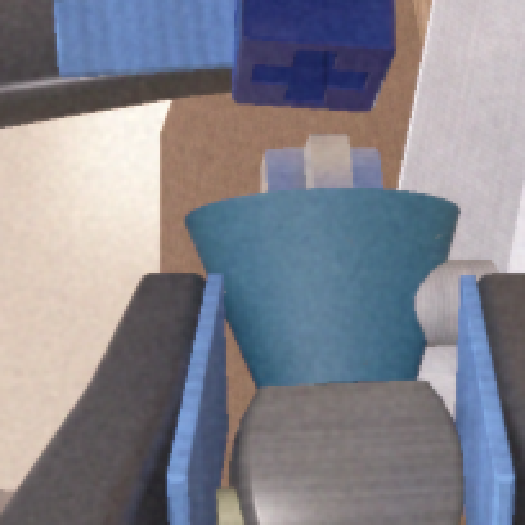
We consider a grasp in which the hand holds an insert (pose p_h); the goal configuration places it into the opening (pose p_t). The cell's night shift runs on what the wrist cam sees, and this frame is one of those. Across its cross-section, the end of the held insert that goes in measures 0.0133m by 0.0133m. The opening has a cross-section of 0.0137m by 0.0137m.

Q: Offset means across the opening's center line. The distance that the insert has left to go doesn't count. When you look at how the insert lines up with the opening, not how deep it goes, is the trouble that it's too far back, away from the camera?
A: No
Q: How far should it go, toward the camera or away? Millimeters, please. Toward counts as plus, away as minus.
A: -1.7 mm
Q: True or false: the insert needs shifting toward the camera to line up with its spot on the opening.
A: False
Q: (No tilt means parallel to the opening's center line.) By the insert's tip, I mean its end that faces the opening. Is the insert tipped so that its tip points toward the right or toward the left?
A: Its tip points toward the left.
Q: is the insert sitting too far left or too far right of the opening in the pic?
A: too far right
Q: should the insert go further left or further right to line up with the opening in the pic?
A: further left
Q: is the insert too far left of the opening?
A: no
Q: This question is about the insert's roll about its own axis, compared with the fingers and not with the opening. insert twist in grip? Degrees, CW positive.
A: +10°
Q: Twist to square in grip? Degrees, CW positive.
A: -10°
